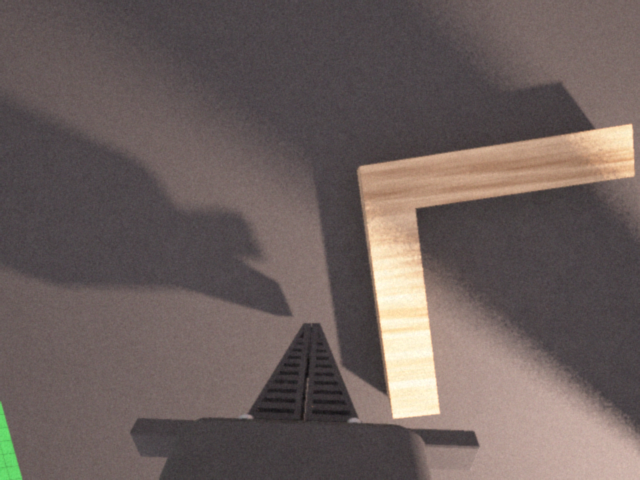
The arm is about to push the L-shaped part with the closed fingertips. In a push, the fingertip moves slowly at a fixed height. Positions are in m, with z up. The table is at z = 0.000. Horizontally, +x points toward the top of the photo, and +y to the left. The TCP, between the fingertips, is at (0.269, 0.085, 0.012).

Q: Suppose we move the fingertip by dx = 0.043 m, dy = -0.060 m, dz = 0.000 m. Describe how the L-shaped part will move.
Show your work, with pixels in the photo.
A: The push goes from (312, 333) to (444, 242).
In the photo, it goes mostly right.
The center of mass is at (445, 238).
The push's line passes through the center of mass.
Pushing right, through the center of mass, slides it with almost no turn.
Answer: It slides along with almost no turn.
